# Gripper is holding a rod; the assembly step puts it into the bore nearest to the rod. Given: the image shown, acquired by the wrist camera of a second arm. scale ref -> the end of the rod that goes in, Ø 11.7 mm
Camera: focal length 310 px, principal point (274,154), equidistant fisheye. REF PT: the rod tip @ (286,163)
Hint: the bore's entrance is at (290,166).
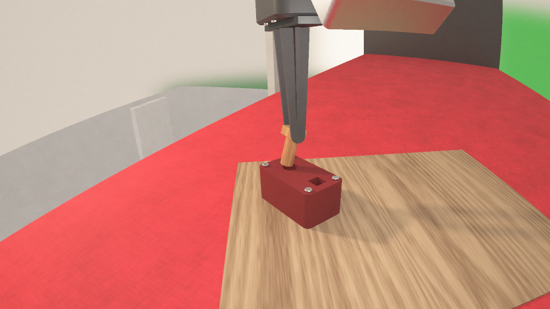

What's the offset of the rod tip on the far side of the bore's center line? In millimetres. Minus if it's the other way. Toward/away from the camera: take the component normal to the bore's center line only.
-0.8

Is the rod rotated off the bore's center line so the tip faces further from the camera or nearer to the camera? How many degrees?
Nearer, 2 degrees

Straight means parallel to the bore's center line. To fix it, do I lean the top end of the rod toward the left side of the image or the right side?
Left side

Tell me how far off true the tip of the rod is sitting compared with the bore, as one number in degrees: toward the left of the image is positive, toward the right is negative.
13°

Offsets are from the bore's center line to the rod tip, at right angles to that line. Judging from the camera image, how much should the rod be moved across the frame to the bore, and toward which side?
3.4 mm toward the right

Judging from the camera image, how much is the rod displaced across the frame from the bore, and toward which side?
3.4 mm toward the left

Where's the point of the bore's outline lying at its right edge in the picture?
(298,166)

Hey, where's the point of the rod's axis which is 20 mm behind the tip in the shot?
(291,143)

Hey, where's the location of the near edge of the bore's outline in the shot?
(290,170)

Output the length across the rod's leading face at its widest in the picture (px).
13 px

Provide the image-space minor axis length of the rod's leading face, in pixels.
5 px

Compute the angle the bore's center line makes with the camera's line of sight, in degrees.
64 degrees

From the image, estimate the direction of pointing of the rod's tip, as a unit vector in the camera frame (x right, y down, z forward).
[-0.19, 0.91, 0.36]

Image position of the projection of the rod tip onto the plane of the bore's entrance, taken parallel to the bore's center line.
(286,167)
